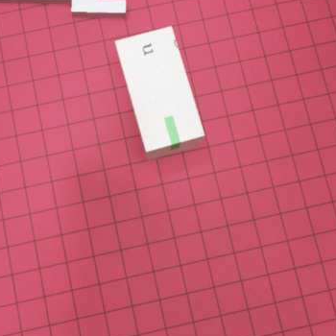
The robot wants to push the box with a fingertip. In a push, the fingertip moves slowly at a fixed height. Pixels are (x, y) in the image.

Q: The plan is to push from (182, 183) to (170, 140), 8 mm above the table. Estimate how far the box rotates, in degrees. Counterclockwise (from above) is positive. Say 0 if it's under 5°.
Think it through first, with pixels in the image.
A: In the image, it goes mostly up.
The center of mass is at (158, 96). Projected to the push's height, it's at (158, 101).
The push's line passes through the center of mass.
Pushing up, through the center of mass, slides it with almost no turn.
Answer: 0
